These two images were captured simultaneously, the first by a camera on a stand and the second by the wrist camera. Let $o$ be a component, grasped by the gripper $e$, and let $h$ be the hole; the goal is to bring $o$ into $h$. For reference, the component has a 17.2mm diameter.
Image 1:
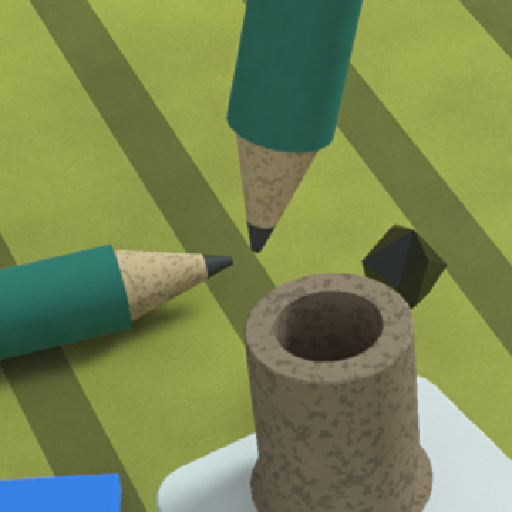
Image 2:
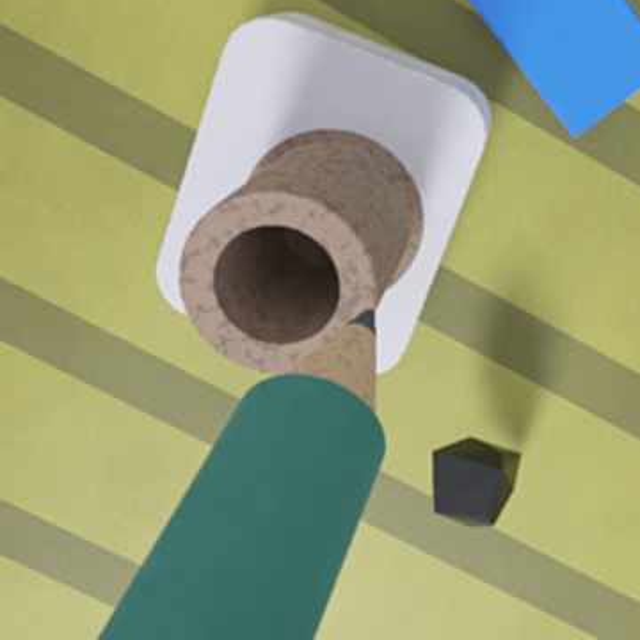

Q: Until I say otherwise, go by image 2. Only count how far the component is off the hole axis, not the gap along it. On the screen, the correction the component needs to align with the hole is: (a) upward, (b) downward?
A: (a) upward
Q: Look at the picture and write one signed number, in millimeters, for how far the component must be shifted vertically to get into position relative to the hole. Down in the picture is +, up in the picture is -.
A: -0.8 mm
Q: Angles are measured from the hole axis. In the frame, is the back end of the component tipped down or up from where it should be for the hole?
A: down
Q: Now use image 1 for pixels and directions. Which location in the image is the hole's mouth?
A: (328, 325)
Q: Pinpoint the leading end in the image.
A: (256, 250)
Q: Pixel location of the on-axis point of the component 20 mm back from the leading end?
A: (277, 141)
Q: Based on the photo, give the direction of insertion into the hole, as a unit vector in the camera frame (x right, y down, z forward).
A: [0.06, 0.70, 0.71]
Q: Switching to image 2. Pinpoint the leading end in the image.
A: (369, 313)
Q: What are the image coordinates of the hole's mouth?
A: (276, 285)
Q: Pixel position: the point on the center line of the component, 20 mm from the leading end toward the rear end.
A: (319, 416)
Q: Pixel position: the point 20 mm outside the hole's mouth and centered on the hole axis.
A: (230, 340)
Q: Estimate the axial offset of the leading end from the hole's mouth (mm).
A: 8.9
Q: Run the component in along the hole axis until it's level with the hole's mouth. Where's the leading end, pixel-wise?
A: (381, 291)
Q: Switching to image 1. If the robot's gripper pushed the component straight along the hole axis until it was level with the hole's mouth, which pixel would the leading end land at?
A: (260, 292)
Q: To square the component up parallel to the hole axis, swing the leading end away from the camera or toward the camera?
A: away
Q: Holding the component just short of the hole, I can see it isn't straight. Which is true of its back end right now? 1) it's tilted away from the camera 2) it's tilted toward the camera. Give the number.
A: 1
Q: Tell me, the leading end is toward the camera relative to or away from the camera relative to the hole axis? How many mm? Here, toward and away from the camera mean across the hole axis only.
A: 10.2 mm away
